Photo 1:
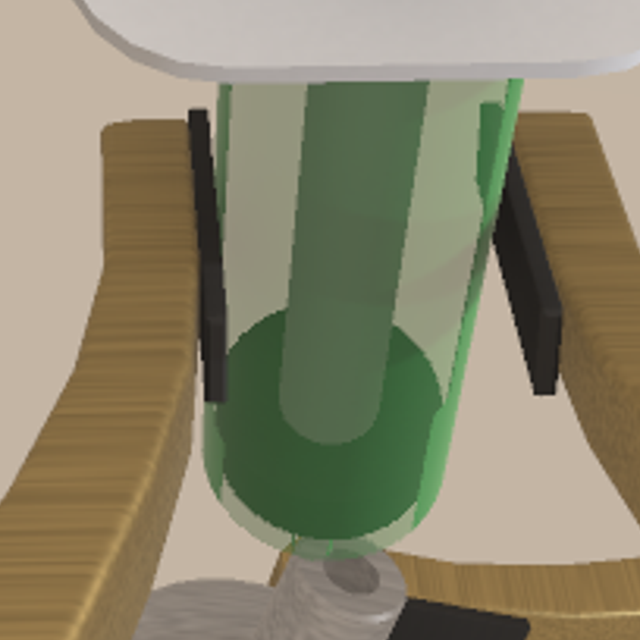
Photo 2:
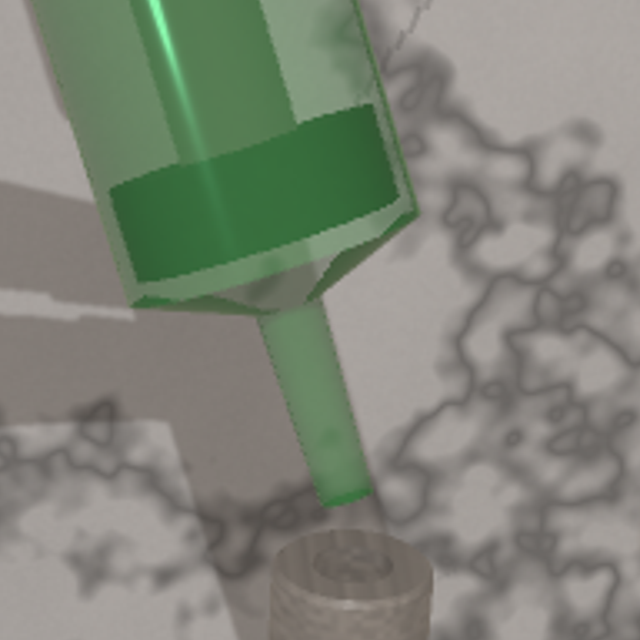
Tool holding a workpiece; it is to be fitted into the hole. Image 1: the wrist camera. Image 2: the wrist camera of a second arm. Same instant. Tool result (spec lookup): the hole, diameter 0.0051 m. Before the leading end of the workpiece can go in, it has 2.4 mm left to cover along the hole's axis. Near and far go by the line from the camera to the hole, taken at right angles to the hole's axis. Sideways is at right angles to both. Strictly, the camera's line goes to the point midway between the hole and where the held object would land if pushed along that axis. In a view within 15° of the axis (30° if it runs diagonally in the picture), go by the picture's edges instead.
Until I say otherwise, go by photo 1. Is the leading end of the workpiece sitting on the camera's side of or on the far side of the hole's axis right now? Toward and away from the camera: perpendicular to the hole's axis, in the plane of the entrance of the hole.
Camera's side
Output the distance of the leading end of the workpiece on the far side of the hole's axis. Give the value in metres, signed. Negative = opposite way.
-0.0018
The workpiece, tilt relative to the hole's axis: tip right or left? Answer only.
Right
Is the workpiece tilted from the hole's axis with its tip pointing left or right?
Right
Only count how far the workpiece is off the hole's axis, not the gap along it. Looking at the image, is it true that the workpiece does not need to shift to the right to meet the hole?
No
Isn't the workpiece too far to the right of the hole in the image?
No
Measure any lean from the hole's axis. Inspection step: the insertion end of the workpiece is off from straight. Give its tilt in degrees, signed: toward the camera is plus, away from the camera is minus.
-24.1°
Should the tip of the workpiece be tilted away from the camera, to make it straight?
No
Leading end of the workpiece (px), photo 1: (311, 541)
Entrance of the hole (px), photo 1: (351, 571)
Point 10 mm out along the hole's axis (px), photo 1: (393, 488)
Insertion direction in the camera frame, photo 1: [-0.30, 0.83, 0.47]
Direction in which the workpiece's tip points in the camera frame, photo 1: [0.01, 0.67, 0.74]
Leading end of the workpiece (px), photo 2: (347, 498)
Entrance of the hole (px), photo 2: (352, 564)
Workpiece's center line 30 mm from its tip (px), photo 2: (207, 43)
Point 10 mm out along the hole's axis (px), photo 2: (362, 420)
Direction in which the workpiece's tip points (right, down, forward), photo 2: [0.31, 0.93, 0.19]
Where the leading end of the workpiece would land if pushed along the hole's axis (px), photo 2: (345, 531)
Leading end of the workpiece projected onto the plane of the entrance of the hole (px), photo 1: (302, 561)
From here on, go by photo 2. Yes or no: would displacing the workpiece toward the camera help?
Yes
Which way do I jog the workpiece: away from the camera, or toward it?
toward
